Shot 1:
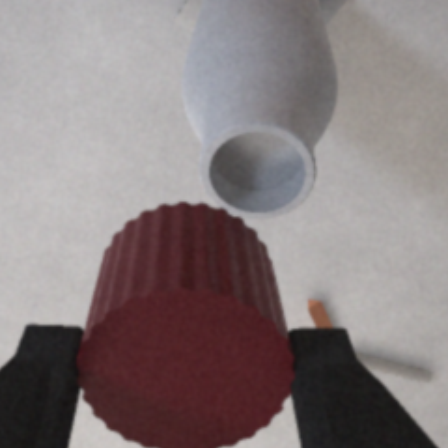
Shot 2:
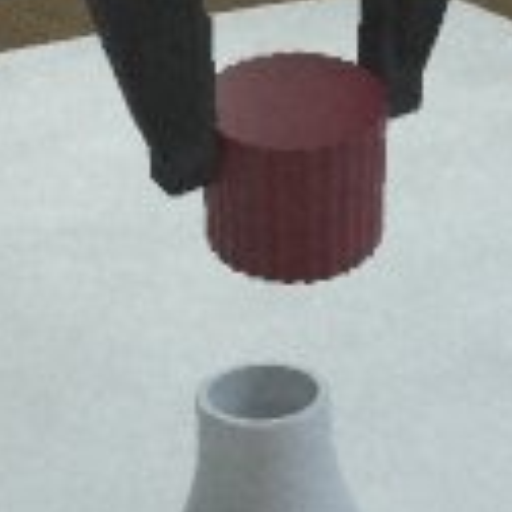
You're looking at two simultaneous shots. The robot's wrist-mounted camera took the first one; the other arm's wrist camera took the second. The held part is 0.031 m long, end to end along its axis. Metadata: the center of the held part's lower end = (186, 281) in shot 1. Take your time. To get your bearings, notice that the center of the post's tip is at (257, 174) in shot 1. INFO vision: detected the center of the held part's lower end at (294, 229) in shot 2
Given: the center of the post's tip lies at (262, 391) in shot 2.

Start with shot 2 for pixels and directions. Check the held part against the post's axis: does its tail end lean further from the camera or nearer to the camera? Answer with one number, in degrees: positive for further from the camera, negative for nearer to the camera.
-14
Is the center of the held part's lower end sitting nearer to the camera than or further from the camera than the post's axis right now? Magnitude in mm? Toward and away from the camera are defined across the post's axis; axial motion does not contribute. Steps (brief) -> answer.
Shot 2: leading end at (294, 229), post at (262, 391)
Shot 1: leading end at (186, 281), post at (257, 174)
Let g be the gap along the axis, d the offset away from shot 2's camera, and s the offset to the right in shot 2
s ≈ 7.6 mm
In shot 2 it looks 31.8 mm out along the axis: 0.87 g + 0.49 d - 0.01 s = 31.8
In shot 1 it looks -13.3 mm across the axis (right is positive): -0.54 d - 0.84 s = -13.3
Solving: g = 29.4 mm, d = 12.8 mm
Answer: further, 12.8 mm
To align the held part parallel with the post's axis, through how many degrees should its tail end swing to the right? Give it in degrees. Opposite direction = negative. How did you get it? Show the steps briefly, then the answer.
Leading end at (294, 229)
30 mm back along its center line: (293, 100)
If it were straight, that would be at (289, 84)
The difference has a component of 3.1 px to the right
At about 5.34 px/mm, that's 3.1 / 5.34 = 0.6 mm
Its tail end leans asin(0.6 / 30) = 1° that way, so its leading end points to the left
Answer: -1
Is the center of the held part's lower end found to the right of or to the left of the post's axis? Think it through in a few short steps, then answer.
Leading end at (294, 229), post at (262, 391)
Gap along the axis ≈ 29.3 mm
Pushed straight on, it lands at (298, 359)
Its miss has a component of 37.3 px to the right
Scale that way ≈ 4.93 px/mm
Offset = 37.3 / 4.93 = 7.6 mm
Answer: right
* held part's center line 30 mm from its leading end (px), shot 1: (185, 378)
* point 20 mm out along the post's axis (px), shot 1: (255, 228)
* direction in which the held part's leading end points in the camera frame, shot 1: [0.00, -0.44, 0.90]
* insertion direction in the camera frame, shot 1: [0.10, -0.62, 0.78]
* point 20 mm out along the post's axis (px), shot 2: (258, 301)
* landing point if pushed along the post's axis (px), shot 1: (200, 196)
